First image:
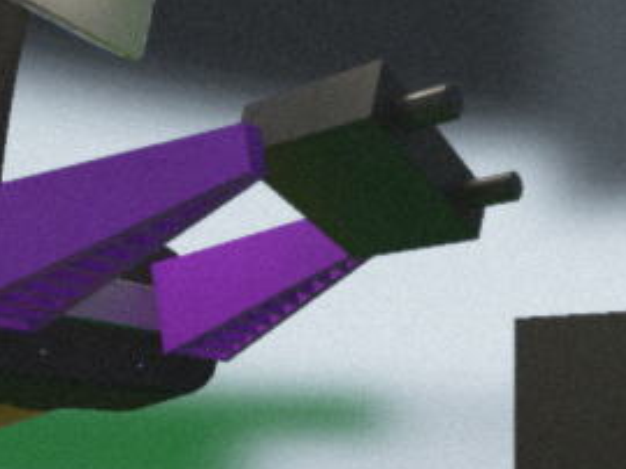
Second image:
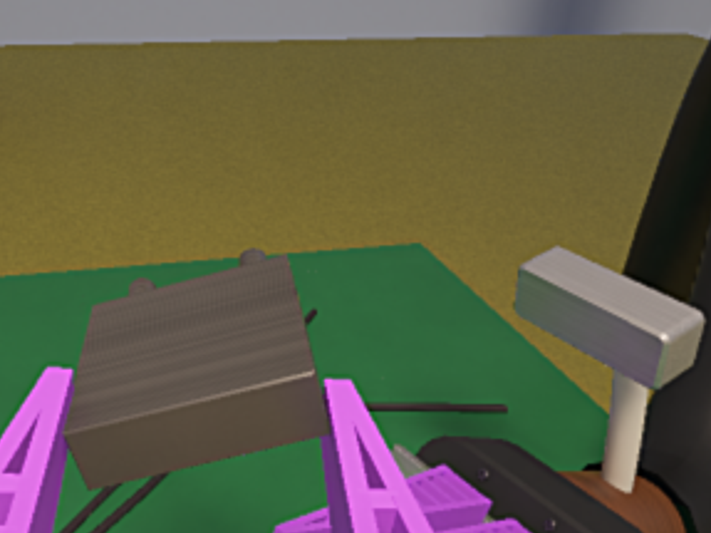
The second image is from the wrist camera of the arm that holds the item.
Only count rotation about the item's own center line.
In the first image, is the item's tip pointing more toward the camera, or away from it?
Toward
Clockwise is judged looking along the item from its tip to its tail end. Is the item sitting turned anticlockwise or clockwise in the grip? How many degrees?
Clockwise, 18°
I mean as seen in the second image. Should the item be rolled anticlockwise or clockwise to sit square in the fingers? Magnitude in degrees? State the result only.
Clockwise, 18°
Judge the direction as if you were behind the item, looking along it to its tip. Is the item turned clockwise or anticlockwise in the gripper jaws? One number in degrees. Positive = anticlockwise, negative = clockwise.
+18
